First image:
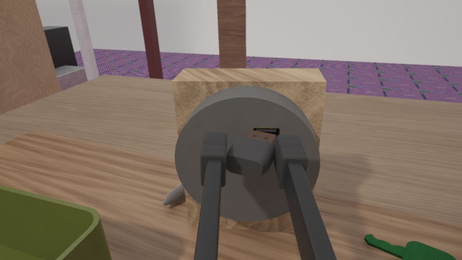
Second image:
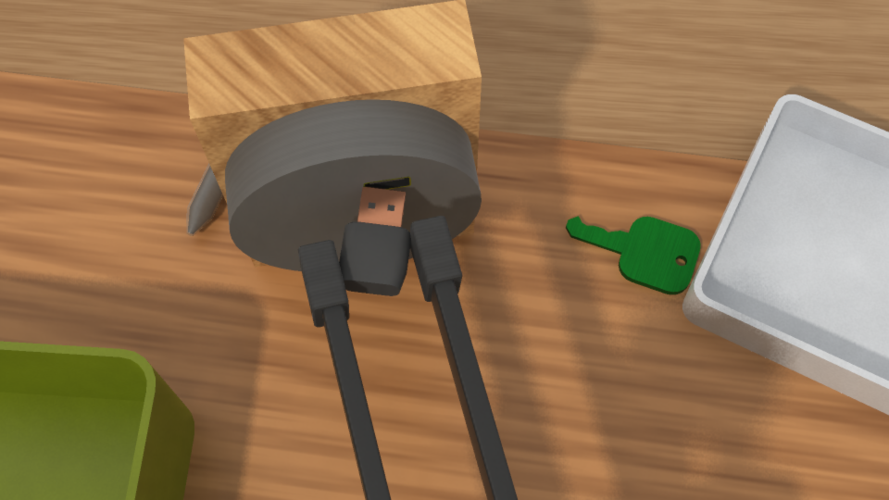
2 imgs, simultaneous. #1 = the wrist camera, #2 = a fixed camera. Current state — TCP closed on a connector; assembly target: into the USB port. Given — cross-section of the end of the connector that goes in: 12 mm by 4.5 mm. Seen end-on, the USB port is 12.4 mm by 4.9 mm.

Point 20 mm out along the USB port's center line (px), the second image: [397, 249]
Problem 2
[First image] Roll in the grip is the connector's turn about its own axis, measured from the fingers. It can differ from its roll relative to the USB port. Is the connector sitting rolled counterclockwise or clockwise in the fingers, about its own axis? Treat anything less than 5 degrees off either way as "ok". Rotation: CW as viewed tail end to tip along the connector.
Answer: ok
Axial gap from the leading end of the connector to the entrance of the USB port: 2 mm
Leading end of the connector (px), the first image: [263, 136]
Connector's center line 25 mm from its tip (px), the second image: [372, 274]
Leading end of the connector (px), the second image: [384, 192]
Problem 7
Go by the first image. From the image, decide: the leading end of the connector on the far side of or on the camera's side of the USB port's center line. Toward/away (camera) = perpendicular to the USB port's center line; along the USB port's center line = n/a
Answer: Far side
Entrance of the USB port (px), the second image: [387, 184]
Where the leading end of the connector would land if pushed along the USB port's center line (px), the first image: [263, 134]
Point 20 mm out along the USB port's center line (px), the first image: [266, 153]
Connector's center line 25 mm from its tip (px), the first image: [246, 162]
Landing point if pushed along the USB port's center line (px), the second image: [383, 186]
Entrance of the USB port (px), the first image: [266, 132]
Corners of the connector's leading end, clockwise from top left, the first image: [251, 129], [276, 134], [275, 143], [251, 137]
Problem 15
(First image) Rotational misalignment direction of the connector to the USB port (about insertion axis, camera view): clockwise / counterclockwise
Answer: clockwise
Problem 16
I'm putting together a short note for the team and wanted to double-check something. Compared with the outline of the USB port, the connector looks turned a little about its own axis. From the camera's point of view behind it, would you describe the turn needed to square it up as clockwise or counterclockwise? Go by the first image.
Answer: Counterclockwise
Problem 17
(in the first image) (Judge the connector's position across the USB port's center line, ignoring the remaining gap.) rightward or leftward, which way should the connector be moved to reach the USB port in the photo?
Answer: rightward
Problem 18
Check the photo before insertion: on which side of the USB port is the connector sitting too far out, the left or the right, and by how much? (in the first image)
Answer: The left, 1 mm
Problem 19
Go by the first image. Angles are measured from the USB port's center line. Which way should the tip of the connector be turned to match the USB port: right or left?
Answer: Left
